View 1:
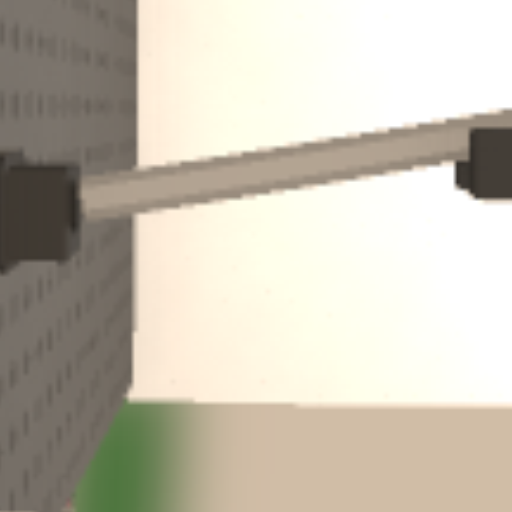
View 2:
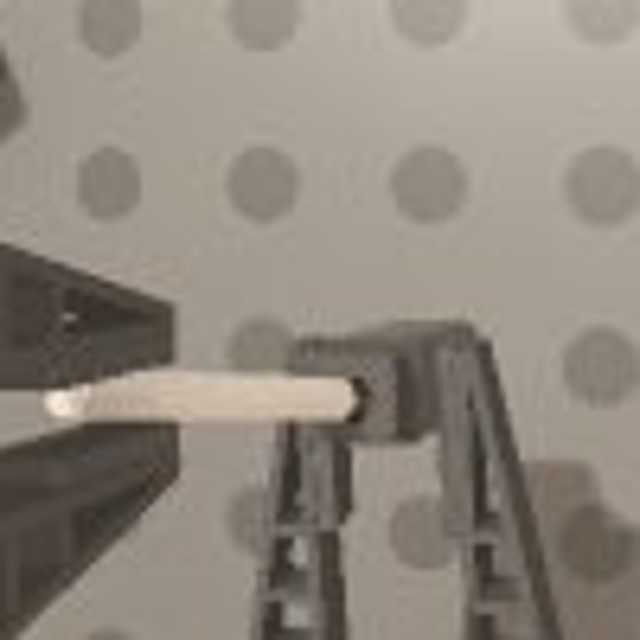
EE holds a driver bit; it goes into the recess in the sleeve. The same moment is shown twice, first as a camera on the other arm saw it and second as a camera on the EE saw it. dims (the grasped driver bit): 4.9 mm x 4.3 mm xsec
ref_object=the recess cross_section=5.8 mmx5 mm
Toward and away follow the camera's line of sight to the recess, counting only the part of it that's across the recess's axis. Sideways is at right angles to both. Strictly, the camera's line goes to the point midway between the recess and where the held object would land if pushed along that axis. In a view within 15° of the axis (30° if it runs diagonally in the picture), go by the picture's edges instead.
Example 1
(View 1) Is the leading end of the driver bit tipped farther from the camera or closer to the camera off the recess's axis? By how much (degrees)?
closer, 6°

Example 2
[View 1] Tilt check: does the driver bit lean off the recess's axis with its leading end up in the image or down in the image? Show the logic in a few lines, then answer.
Leading end at (80, 200)
30 mm back along its center line: (345, 158)
If it were straight, that would be at (351, 203)
The difference has a component of 45.0 px up in the image
At about 9.09 px/mm, that's 45.0 / 9.09 = 5.0 mm
Its back end leans asin(5.0 / 30) = 10° that way, so its leading end points down in the image
Answer: down

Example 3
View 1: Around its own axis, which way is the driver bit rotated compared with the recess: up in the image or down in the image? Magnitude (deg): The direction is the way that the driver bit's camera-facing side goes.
Unclear from this view: probably between 14° up and 20° down. I'd look again from closer, or from another side.

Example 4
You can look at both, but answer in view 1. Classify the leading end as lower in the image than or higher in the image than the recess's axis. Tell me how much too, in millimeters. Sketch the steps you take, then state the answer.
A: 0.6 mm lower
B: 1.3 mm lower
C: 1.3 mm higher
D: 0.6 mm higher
Leading end at (80, 200), recess at (75, 211)
Gap along the axis ≈ 0.5 mm
Pushed straight in, it lands at (75, 199)
Its miss has a component of 11.7 px up in the image
Scale that way ≈ 8.98 px/mm
Offset = 11.7 / 8.98 = 1.3 mm
Answer: C
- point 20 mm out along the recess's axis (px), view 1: (255, 214)
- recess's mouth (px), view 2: (350, 398)
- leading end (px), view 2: (337, 397)
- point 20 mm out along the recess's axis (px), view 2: (291, 422)
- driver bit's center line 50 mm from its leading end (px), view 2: (75, 393)
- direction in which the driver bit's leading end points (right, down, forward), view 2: [0.52, 0.08, 0.85]
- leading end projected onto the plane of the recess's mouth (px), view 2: (339, 397)
